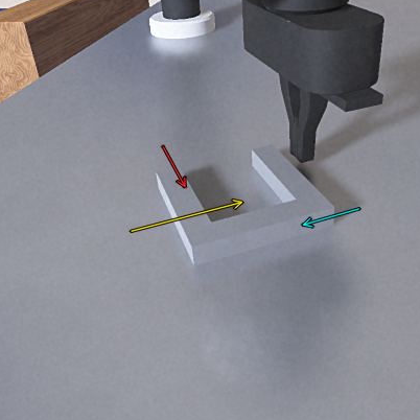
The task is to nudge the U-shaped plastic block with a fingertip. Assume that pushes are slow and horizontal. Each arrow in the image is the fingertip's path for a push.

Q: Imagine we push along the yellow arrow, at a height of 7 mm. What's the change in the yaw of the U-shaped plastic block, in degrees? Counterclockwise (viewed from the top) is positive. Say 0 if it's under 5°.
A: 0
